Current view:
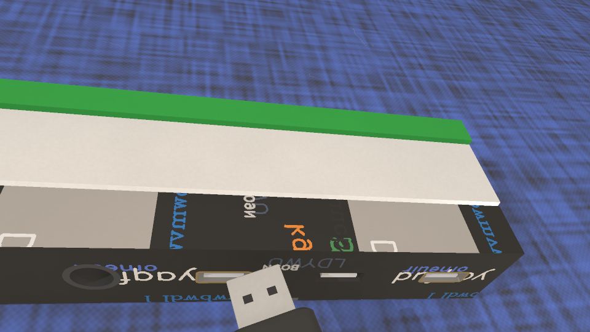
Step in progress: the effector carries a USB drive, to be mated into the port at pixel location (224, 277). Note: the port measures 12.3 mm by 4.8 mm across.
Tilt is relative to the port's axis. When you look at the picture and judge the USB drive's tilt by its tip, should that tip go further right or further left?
The tip should go further right.

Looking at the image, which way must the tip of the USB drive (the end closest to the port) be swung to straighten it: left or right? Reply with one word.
right

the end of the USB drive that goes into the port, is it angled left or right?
left

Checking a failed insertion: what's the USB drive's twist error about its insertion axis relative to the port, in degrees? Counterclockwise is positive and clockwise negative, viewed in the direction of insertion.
11.8°

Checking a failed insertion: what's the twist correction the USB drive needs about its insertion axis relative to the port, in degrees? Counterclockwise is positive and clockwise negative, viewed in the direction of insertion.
-11.8°

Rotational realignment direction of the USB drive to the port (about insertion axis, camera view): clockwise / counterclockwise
clockwise

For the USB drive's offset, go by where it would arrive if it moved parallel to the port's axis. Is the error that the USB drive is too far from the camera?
No

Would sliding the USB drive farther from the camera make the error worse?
No

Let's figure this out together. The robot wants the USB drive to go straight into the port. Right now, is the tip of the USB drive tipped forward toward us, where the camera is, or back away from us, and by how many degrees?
Back away from us, 3.6 degrees.

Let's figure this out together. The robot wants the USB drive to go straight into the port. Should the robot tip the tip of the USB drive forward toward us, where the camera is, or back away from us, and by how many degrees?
Forward toward us, 3.6 degrees.

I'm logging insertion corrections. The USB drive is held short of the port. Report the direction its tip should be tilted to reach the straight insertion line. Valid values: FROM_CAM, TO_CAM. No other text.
TO_CAM

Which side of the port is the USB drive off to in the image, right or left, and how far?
Right, 6.8 mm
